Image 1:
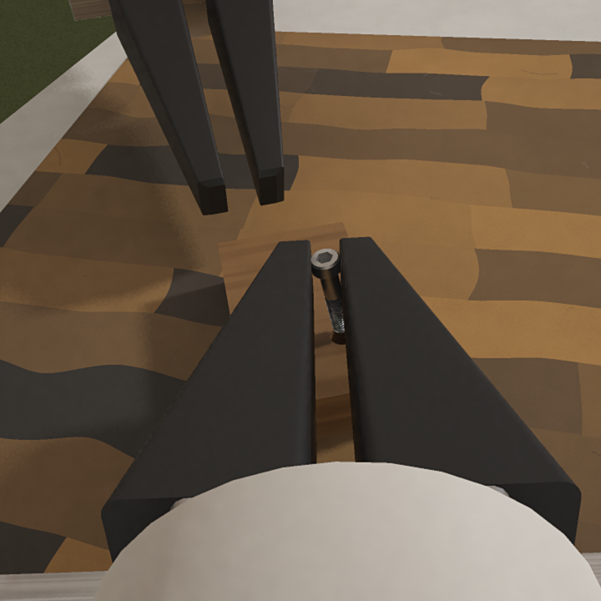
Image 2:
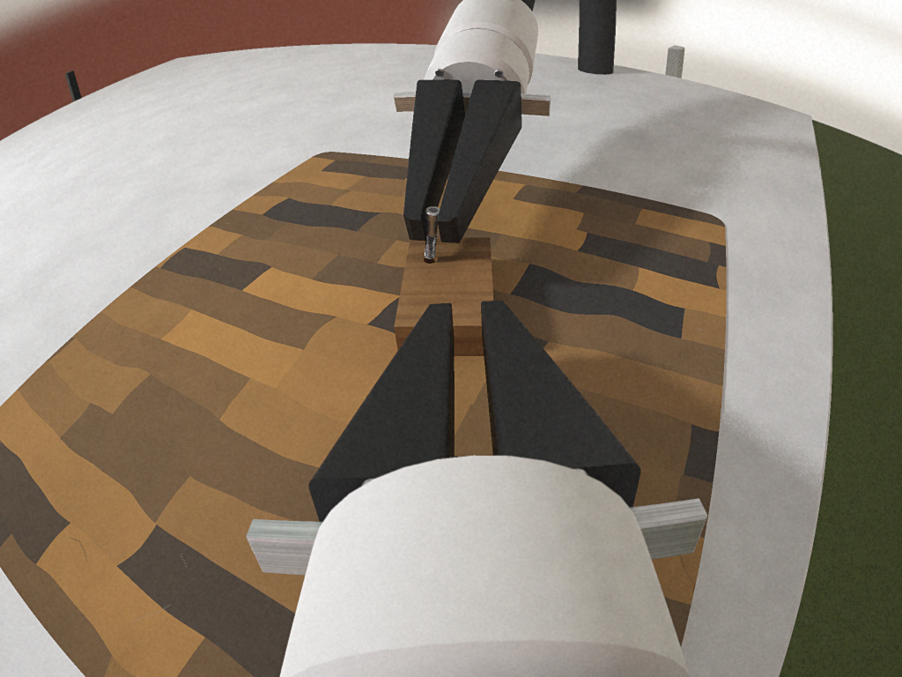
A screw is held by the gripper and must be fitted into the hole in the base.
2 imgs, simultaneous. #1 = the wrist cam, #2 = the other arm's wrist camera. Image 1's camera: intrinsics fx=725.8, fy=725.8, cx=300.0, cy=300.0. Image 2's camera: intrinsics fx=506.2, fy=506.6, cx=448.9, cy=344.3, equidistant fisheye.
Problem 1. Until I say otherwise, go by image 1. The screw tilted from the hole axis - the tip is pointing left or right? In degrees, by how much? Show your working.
Tip at [341, 326]
20 mm back along its center line: [328, 272]
If it were straight, that would be at [339, 271]
The difference has a component of 11.6 px left
At about 3.99 px/mm, that's 11.6 / 3.99 = 2.9 mm
Its upper end leans asin(2.9 / 20) = 8° that way, so its tip points right
So: right, 8 degrees
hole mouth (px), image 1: [342, 335]
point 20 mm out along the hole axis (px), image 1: [340, 281]
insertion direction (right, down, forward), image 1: [0.06, 0.72, 0.69]
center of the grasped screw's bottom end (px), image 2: [429, 256]
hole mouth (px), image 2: [430, 259]
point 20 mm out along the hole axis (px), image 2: [427, 223]
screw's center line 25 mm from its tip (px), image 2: [433, 210]
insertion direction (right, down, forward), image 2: [0.05, 0.73, 0.68]
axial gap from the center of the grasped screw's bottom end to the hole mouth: 2.6 mm
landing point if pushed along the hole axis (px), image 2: [430, 260]
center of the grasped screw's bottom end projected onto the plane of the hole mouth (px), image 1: [341, 333]
